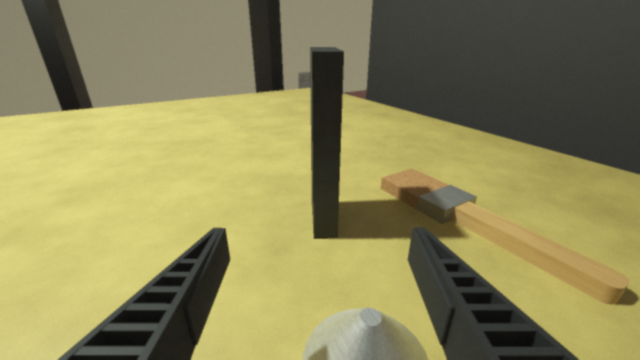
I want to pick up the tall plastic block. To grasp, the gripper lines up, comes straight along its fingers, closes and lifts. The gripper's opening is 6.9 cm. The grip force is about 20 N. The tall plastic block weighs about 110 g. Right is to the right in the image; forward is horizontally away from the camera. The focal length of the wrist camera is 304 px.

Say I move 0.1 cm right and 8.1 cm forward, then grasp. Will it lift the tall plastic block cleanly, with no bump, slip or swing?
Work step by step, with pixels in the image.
Open fingertips: (266, 161) and (377, 161)
Their height above the table: 6.3 cm
Way in: clear.
Between the pads: nothing. They close 0.6 cm short of it.
Answer: No
